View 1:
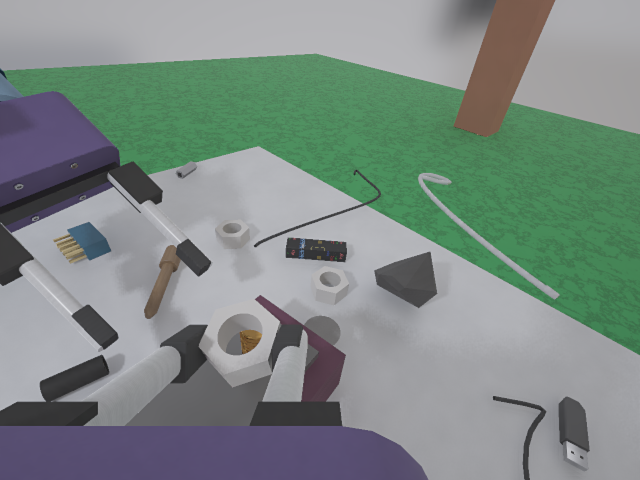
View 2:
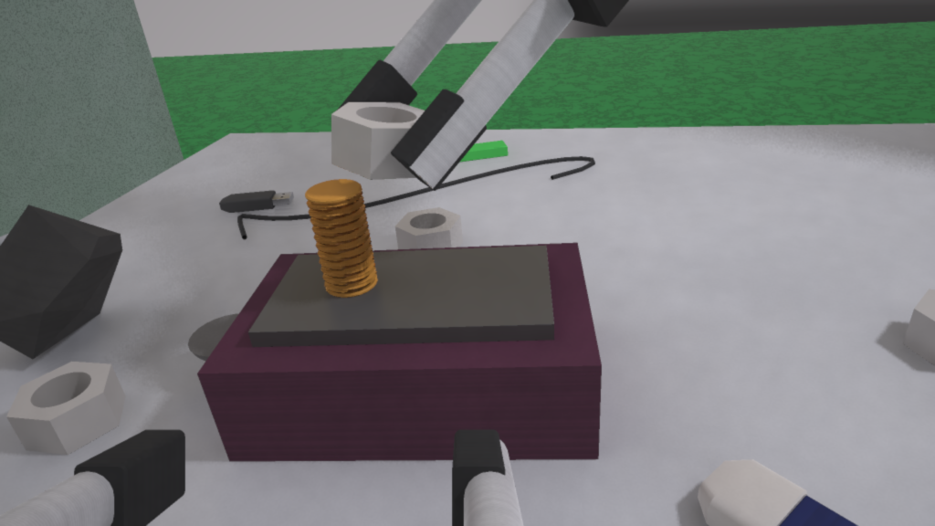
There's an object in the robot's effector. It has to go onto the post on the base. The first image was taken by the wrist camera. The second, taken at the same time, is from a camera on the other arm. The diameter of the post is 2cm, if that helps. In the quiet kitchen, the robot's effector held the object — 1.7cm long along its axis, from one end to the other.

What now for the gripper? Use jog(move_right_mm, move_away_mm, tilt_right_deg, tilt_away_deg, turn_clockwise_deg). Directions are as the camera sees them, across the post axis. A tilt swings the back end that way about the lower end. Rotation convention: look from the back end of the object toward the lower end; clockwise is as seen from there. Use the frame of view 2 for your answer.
jog(-18.8, -5.4, -11, 1, 0)
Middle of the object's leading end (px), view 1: [246, 348]
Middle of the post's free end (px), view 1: [256, 322]
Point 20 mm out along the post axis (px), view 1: [255, 298]
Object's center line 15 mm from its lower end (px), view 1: [241, 335]
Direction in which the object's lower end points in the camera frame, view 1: [0.00, 0.67, 0.74]
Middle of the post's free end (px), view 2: [333, 188]
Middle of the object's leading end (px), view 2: [384, 162]
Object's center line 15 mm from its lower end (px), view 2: [386, 120]
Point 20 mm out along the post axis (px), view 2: [321, 131]
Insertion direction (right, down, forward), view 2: [0.08, 0.87, 0.48]
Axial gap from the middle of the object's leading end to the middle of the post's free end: 4.7 mm
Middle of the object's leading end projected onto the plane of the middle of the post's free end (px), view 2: [386, 175]
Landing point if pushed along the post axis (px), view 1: [247, 354]
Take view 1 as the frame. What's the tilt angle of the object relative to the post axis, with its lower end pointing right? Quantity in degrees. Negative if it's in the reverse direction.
7
